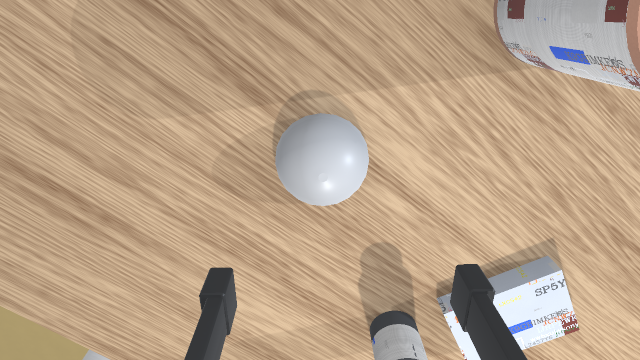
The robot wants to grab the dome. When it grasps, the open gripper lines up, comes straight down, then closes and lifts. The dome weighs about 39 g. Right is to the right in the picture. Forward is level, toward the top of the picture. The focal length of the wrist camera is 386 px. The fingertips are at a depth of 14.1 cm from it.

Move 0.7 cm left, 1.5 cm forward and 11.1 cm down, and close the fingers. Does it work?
No.
